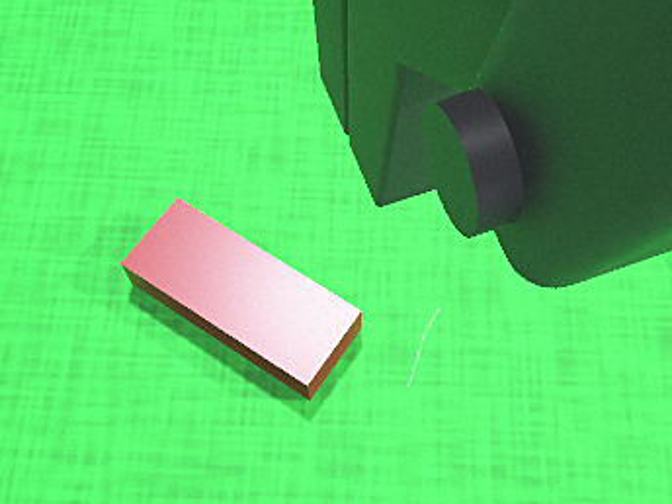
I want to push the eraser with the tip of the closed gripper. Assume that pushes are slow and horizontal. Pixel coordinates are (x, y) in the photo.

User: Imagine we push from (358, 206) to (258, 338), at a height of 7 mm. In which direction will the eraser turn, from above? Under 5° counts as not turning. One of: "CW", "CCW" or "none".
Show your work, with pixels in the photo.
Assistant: In the photo, it goes mostly down.
The center of mass is at (242, 296).
The push's line passes right of the center of mass.
Pushing down, right of the center of mass, turns it clockwise.
Answer: CW
